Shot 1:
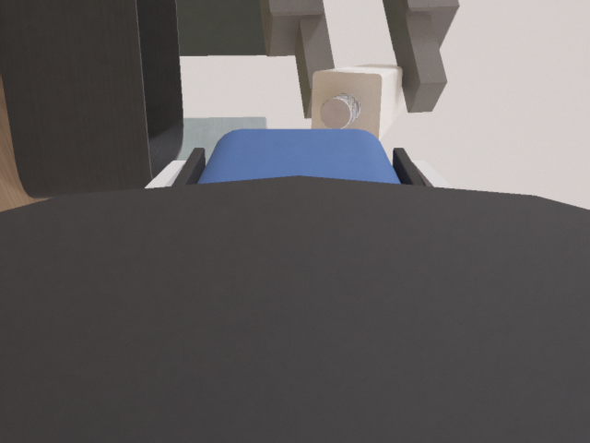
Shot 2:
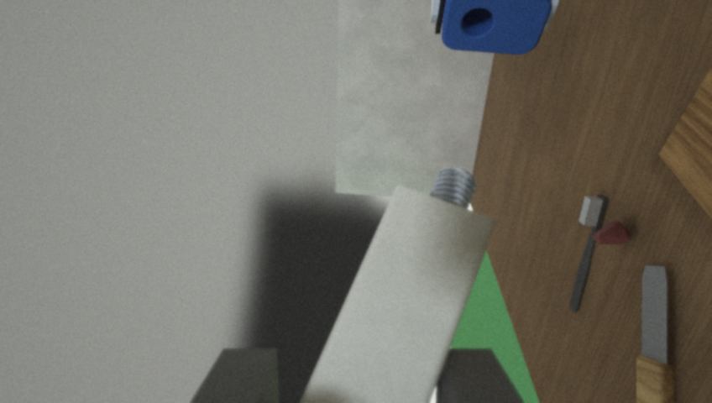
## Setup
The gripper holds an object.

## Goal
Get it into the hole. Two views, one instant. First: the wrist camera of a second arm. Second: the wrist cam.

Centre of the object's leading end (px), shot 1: (335,114)
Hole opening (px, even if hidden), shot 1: (326,182)
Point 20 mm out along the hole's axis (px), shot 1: (323,157)
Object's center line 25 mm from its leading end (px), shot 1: (352,104)
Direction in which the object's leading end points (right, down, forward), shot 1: [-0.28, 0.28, -0.92]
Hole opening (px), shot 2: (477,23)
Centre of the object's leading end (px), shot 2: (457,178)
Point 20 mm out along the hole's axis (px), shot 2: (477,59)
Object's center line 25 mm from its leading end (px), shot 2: (423,264)
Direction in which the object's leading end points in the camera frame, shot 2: [0.42, -0.79, 0.44]
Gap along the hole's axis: 69 mm
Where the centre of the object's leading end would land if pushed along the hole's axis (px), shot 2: (461,21)
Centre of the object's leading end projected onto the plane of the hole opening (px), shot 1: (353,181)
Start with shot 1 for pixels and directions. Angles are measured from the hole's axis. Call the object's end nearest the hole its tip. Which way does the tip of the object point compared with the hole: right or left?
Left
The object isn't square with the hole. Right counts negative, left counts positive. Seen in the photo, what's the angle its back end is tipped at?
-14.9°
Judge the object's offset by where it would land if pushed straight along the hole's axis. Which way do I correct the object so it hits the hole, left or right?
left
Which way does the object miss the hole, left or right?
right
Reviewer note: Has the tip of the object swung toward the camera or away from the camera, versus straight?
The tip has swung 7.1° toward the camera.
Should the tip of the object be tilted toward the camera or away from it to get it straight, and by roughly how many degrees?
Away from the camera, 7.1°
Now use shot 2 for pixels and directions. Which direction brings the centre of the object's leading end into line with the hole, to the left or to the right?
Right
